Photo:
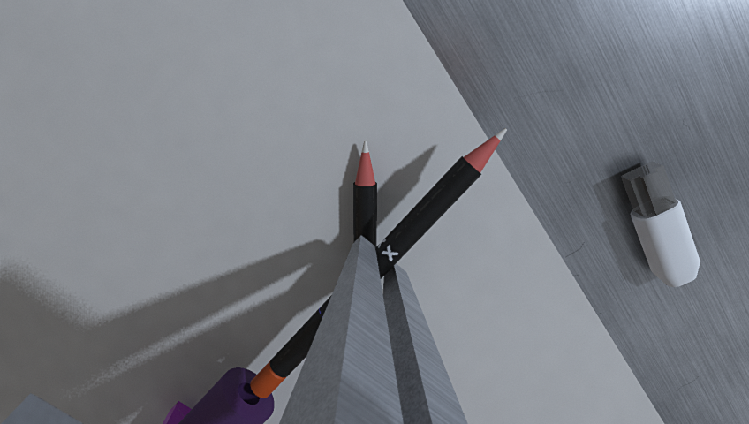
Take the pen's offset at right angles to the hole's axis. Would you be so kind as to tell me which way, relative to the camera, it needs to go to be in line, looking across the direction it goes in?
Toward the camera

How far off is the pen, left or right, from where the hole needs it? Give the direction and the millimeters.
2 mm right
